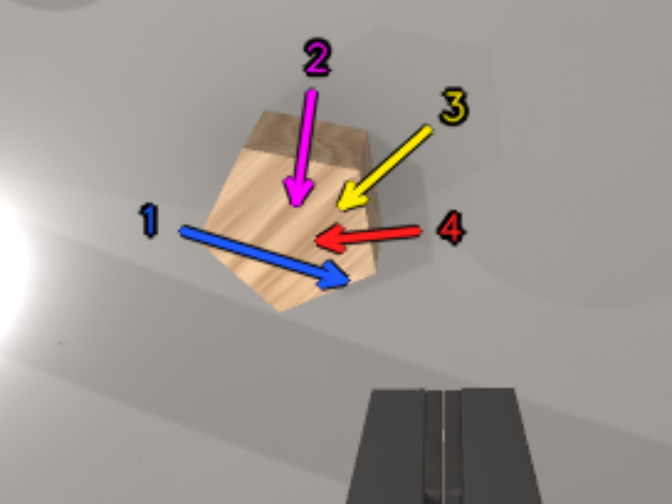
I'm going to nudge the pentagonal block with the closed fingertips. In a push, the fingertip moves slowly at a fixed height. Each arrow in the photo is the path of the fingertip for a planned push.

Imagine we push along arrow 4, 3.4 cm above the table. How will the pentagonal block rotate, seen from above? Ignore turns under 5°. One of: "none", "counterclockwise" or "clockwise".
clockwise
